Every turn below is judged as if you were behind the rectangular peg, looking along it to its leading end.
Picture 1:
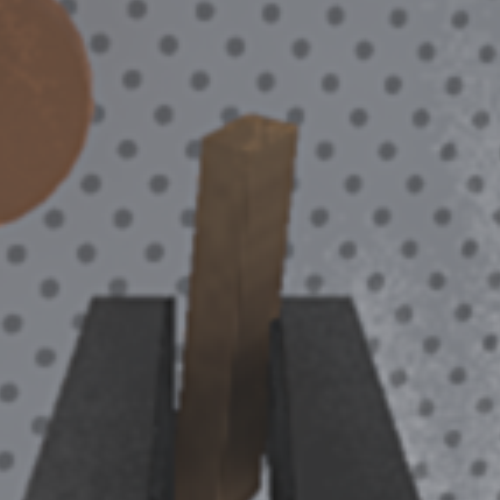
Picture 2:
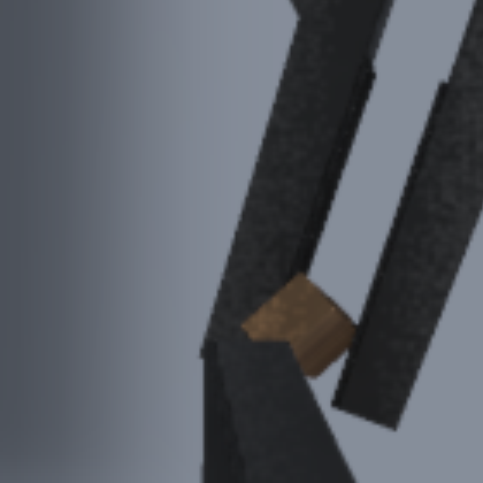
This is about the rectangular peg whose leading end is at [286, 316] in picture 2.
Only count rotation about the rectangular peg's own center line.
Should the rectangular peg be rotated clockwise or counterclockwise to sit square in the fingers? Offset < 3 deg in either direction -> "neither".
Clockwise

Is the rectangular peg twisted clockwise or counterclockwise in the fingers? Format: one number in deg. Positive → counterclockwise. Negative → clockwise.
29
